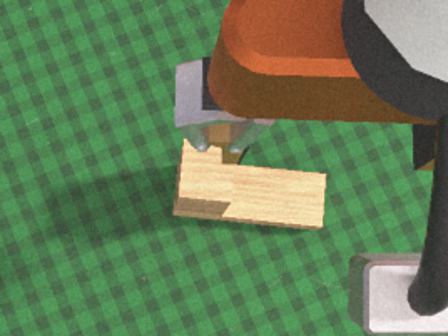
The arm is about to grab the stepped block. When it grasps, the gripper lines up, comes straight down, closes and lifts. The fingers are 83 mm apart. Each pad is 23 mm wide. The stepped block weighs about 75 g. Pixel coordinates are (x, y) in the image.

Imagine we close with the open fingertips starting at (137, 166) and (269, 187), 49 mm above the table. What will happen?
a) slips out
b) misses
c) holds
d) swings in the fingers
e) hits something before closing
c
